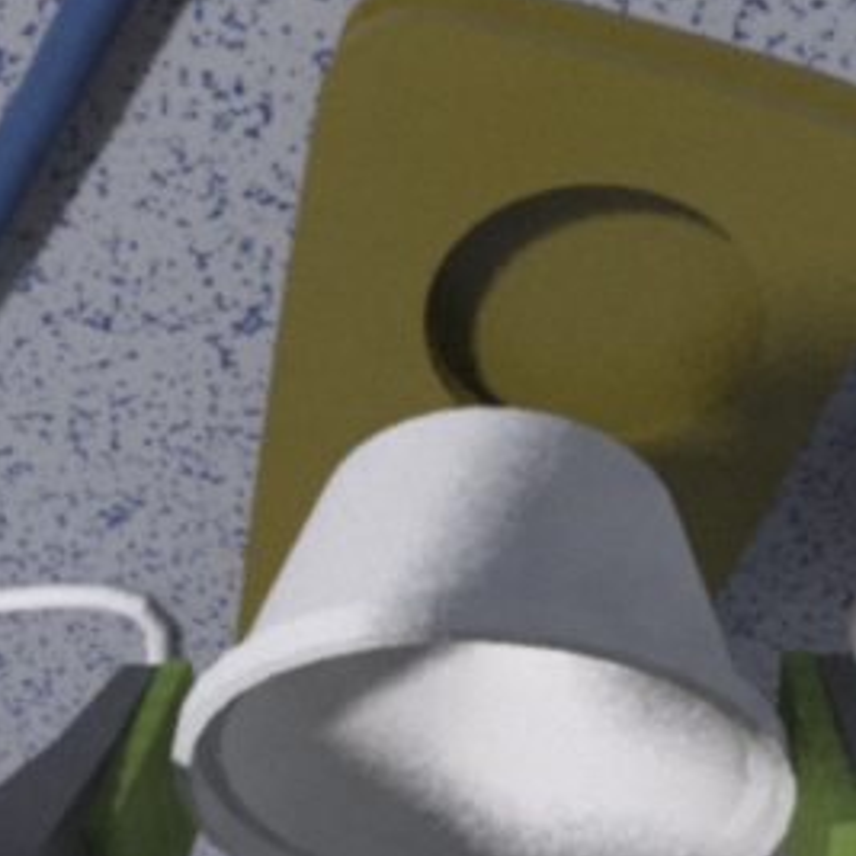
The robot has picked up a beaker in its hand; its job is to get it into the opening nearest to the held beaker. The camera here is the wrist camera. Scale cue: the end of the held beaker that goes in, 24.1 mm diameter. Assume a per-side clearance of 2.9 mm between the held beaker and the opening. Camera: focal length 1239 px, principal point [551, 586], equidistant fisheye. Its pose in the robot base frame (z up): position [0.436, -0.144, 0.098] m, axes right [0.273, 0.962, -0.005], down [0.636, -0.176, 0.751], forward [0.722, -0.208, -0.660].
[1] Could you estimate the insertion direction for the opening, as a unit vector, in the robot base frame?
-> [0.00, 0.00, -1.00]
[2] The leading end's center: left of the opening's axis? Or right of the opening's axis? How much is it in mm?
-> 7.2 mm left
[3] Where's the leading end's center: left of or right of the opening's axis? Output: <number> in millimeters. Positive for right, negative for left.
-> -7.2
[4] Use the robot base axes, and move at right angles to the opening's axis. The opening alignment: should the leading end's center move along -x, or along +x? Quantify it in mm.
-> 6.7 mm +x
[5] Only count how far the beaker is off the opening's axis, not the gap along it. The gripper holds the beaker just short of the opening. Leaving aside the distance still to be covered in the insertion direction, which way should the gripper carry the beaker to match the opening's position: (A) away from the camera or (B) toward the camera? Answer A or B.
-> A
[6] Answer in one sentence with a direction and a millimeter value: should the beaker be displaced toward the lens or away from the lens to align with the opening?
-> It should be displaced 4.9 mm away from the lens.
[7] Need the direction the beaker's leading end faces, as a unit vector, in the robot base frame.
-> [-0.04, 0.03, -1.00]
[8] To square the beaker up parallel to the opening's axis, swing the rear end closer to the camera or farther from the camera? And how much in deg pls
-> 2° closer
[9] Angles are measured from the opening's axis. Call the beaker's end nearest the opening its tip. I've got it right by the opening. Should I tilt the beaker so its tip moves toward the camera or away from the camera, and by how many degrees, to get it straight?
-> Tip away from the camera, 2°
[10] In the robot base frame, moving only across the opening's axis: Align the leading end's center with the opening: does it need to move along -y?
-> no
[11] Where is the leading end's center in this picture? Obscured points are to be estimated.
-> [497, 539]
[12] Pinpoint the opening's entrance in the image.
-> [594, 331]
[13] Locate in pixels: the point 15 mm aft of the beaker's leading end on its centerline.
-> [486, 730]
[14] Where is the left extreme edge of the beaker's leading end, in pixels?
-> [320, 537]
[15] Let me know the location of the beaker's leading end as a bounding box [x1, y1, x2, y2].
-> [319, 408, 677, 645]
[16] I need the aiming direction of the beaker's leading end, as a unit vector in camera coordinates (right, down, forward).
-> [0.02, -0.78, 0.63]
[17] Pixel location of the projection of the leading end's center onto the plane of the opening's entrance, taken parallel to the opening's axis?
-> [510, 284]
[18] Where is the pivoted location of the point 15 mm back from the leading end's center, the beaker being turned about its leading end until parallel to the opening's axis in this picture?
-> [489, 724]
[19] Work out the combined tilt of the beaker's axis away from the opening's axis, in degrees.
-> 3
